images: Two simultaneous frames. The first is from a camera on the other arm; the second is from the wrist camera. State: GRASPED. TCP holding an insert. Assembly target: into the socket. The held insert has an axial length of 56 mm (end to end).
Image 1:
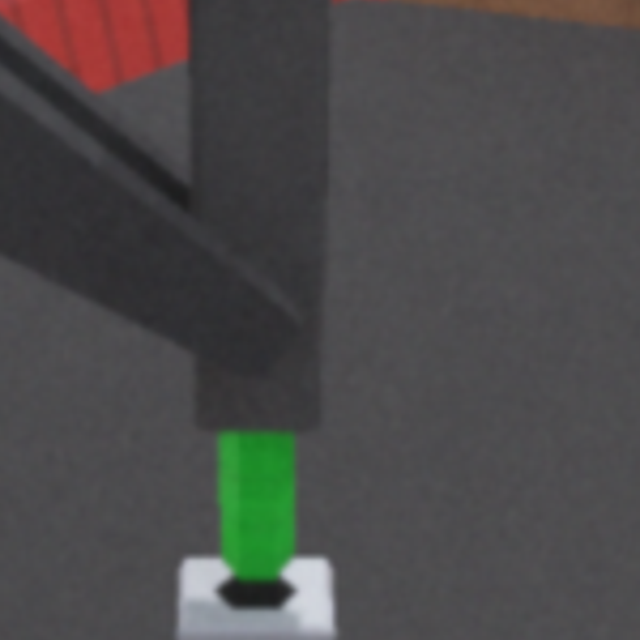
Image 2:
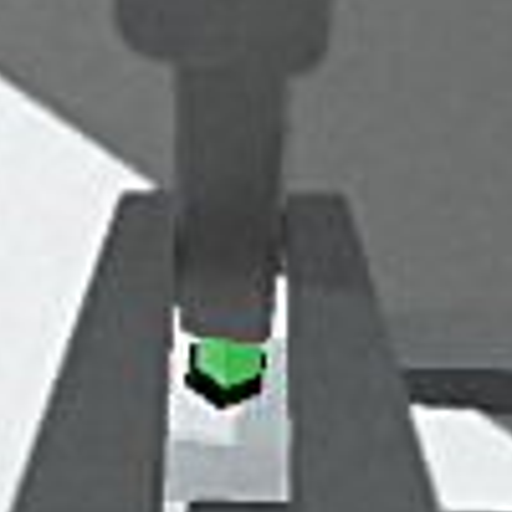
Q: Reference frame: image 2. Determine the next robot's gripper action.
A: It's lined up and straight, so guide it straight in.
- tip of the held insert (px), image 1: (257, 563)
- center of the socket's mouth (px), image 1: (256, 590)
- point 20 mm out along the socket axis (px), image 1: (256, 292)
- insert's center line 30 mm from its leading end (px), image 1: (259, 84)
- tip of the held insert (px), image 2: (230, 354)
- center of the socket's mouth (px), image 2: (225, 369)
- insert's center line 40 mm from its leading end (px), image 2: (236, 3)
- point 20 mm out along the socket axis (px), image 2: (225, 222)
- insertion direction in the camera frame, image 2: [0.01, 0.56, 0.83]
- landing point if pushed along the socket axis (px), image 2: (230, 368)
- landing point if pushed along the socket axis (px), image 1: (257, 593)
